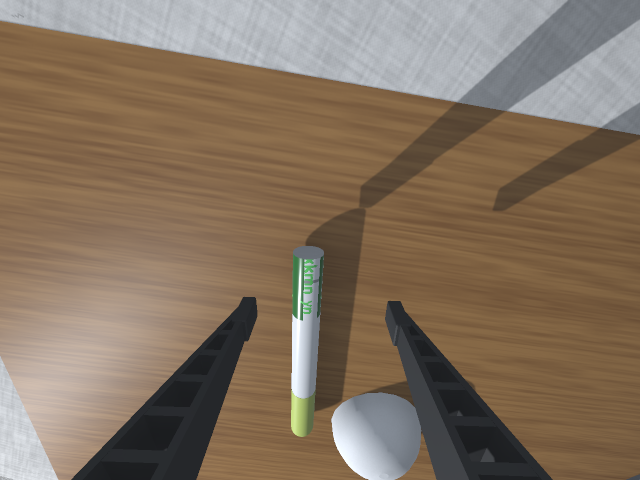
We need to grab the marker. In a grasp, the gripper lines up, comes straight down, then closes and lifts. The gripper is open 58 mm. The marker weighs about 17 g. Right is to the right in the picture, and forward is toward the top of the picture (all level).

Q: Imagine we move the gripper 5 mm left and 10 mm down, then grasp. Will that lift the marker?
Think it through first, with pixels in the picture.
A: Open fingertips: (252, 292) and (371, 295)
Their height above the table: 22 mm
Way in: clear.
Between the pads: nothing. They close 6 mm short of it.
Answer: No.
